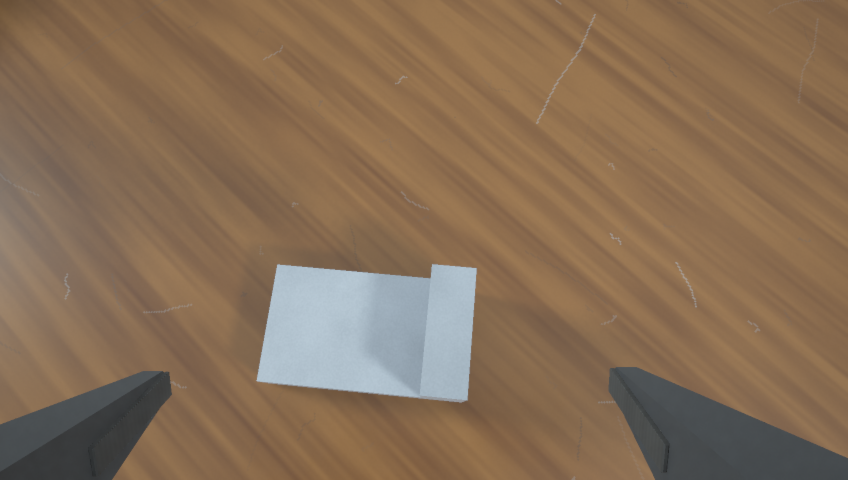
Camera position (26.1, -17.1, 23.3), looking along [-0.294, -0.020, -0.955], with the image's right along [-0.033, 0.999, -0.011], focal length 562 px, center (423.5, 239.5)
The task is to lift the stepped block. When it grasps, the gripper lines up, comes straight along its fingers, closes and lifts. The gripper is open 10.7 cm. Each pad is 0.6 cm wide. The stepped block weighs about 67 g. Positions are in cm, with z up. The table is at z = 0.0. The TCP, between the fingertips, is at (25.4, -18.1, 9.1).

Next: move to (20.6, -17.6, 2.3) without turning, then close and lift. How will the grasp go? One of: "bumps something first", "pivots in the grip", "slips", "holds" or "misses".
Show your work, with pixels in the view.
Open fingertips: (282, 265) and (560, 262)
Their height above the table: 2.3 cm
Way in: clear.
The fingers overlap it by 2.0 cm from their tips.
Width at the pads: 1.5 cm
Once gripped, the pads press on it head-on.
Weight: about 67 g
Center of mass: (385, 333)
The pads can hold that.
Answer: holds

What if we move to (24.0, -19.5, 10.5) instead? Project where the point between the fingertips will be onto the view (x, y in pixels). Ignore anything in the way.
(327, 313)

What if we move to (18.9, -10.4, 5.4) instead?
(634, 196)

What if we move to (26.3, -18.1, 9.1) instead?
(387, 418)

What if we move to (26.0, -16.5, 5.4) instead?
(449, 411)
